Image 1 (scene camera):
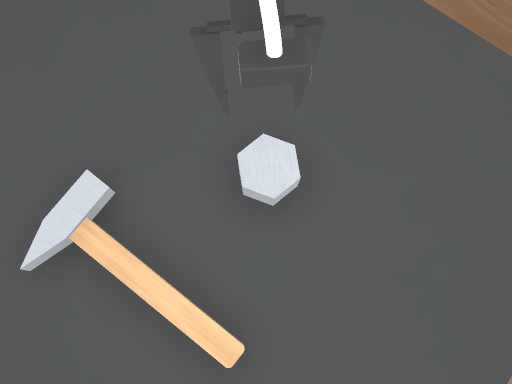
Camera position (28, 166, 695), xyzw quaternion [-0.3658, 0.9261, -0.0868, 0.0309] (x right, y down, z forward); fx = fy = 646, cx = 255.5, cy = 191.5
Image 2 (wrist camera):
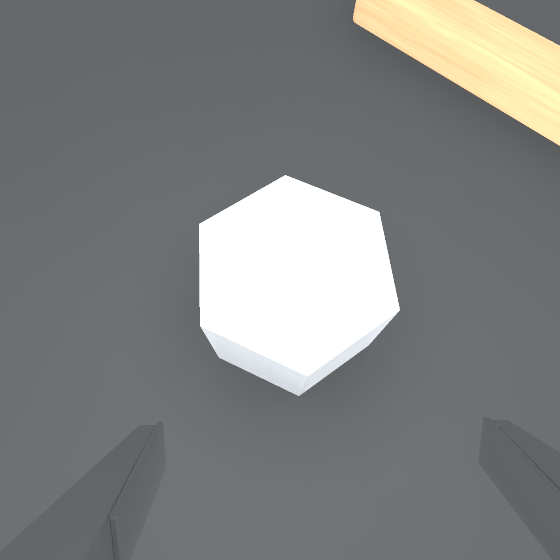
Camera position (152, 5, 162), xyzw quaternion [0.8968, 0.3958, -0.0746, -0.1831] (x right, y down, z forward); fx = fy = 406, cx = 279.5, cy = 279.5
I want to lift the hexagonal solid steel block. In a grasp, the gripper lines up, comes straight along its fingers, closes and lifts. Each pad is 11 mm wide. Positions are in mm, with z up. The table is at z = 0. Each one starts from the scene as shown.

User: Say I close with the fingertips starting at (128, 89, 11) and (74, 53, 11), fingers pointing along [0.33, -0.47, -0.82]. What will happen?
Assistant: It slips out as the fingers close.

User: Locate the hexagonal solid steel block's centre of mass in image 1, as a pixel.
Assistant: (268, 170)

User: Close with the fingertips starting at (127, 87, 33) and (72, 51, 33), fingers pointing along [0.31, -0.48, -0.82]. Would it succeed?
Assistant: No
